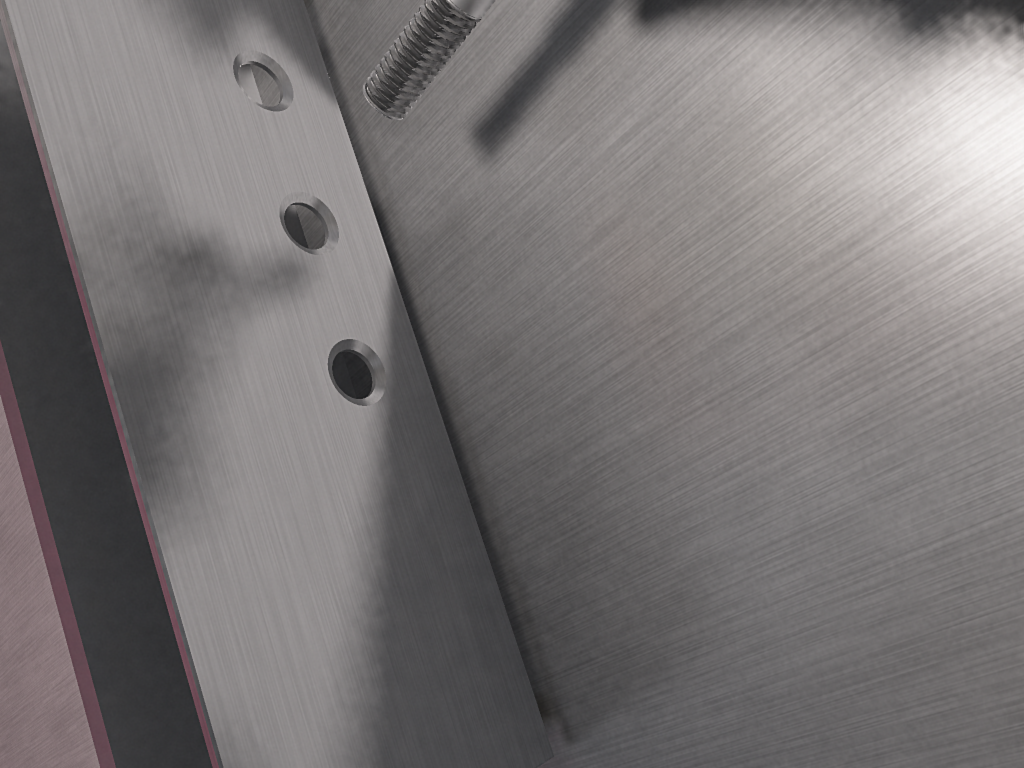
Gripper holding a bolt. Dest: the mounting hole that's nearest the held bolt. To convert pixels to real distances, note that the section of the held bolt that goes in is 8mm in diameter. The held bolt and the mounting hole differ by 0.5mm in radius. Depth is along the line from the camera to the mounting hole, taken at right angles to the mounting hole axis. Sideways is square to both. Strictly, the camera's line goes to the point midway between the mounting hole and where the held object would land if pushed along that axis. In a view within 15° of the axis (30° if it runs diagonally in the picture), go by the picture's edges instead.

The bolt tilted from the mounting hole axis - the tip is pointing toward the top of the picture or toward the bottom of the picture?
Down
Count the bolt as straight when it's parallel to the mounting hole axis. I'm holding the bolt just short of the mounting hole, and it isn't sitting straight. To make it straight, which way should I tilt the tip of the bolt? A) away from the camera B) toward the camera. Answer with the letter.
A
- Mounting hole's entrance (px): [309, 223]
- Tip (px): [383, 102]
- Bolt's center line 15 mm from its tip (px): [439, 27]
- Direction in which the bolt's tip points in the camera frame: [-0.62, 0.56, 0.56]
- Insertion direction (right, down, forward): [-0.69, 0.33, 0.65]
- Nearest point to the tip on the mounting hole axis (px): [409, 145]
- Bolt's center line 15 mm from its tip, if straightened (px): [446, 47]
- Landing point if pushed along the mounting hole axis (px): [286, 185]
